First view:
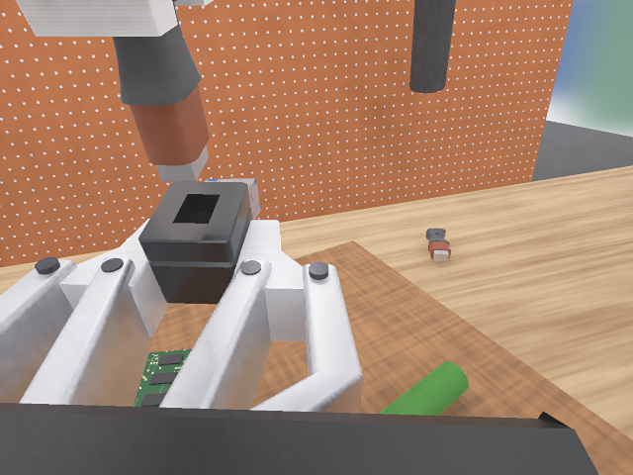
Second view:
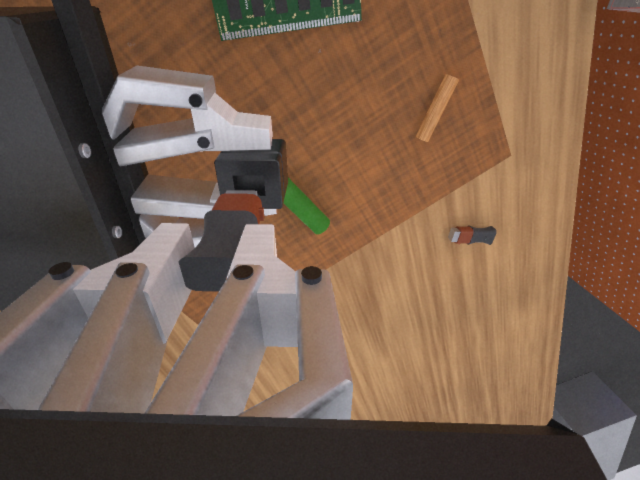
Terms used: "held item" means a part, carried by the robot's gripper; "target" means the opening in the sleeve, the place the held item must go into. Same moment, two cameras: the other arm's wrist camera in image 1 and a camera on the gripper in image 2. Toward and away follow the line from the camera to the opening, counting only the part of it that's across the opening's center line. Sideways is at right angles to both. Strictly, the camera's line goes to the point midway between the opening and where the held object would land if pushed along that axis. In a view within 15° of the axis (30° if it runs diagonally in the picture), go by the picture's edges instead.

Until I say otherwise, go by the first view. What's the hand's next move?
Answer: It's lined up and straight, so guide it straight in.
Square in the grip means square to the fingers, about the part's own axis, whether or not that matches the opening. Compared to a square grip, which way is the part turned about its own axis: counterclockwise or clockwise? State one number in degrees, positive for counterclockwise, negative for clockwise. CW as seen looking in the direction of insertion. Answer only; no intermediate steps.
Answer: 0
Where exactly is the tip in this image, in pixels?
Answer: (186, 169)
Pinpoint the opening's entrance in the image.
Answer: (197, 208)
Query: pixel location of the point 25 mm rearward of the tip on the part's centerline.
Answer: (153, 49)
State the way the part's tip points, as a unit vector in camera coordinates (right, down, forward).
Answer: [0.01, 0.75, 0.66]
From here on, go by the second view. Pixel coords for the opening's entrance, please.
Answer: (249, 185)
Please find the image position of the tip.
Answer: (243, 199)
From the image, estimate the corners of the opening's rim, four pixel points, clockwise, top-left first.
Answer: (232, 175), (263, 175), (265, 195), (235, 195)
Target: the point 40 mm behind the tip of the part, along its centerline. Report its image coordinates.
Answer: (213, 270)
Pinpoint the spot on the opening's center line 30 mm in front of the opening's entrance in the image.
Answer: (231, 228)
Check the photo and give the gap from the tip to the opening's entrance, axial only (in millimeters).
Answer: 10.9 mm
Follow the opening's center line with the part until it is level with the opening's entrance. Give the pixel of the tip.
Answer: (249, 185)
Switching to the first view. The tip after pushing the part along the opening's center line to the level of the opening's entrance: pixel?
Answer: (197, 208)
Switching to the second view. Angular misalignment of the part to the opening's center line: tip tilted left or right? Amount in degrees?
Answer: 0°
